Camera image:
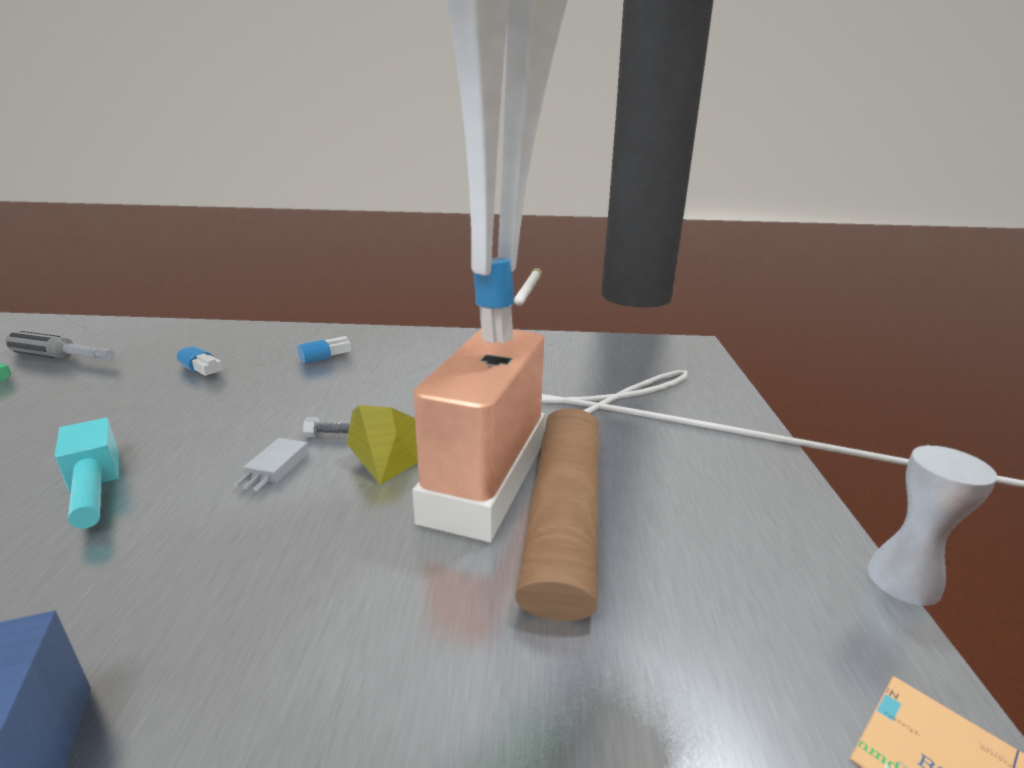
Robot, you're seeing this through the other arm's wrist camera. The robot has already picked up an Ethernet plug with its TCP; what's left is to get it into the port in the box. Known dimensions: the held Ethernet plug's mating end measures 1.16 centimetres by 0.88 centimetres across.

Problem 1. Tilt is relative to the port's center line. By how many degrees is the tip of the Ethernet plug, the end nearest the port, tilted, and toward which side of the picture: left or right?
5° to the right
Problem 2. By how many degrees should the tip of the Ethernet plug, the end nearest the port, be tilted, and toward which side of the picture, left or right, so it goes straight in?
5° to the left
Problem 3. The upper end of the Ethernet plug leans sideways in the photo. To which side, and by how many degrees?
Left, 5°
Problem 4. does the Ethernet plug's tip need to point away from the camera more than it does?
yes
